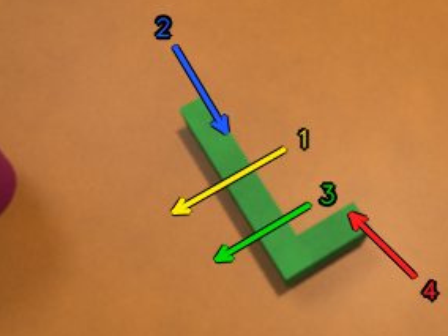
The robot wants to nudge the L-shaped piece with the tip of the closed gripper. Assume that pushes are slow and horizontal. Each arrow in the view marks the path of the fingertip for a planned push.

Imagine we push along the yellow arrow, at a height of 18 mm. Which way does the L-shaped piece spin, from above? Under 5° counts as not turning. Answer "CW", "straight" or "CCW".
CCW
